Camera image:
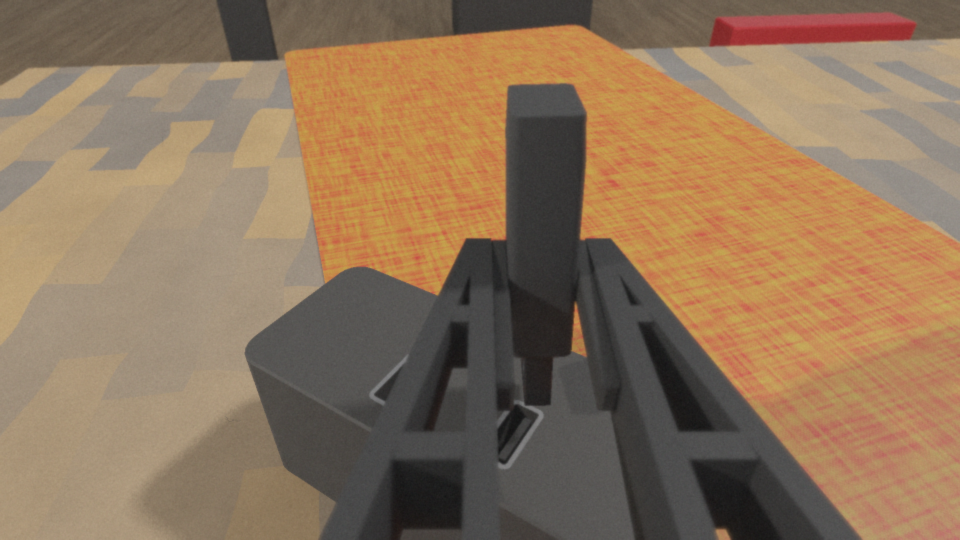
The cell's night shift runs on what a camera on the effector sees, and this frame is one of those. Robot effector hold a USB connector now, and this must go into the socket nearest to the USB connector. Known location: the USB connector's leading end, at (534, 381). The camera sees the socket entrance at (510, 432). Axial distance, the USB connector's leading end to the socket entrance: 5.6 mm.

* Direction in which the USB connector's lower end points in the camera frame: [0.02, 0.84, 0.54]
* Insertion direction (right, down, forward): [0.00, 0.80, 0.60]
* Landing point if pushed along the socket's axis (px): (533, 402)
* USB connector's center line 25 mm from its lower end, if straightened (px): (544, 269)
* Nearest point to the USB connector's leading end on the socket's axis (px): (511, 411)

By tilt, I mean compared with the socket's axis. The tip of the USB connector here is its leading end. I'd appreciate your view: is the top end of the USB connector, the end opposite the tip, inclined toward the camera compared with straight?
No

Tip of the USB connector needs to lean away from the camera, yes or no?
Yes

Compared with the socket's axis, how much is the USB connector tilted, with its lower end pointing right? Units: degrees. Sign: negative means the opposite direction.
+2

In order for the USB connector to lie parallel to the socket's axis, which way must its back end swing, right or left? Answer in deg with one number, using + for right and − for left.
+2

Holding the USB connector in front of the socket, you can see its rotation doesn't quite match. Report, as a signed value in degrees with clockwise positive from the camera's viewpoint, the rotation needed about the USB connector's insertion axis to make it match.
+32 degrees

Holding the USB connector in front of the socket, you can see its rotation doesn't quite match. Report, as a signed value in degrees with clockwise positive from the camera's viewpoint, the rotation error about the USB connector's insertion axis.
-32 degrees

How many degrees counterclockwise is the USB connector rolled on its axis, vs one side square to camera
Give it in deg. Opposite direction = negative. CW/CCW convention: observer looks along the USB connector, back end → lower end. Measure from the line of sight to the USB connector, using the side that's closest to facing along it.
+6

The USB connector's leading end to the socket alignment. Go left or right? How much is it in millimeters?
3.6 mm left

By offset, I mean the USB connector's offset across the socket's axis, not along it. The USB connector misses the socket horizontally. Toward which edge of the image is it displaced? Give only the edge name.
right

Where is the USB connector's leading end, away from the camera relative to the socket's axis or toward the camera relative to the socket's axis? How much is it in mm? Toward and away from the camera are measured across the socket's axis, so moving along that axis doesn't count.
7.1 mm away

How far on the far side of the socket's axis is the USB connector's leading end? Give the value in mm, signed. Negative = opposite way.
+7.1
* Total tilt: 4 degrees
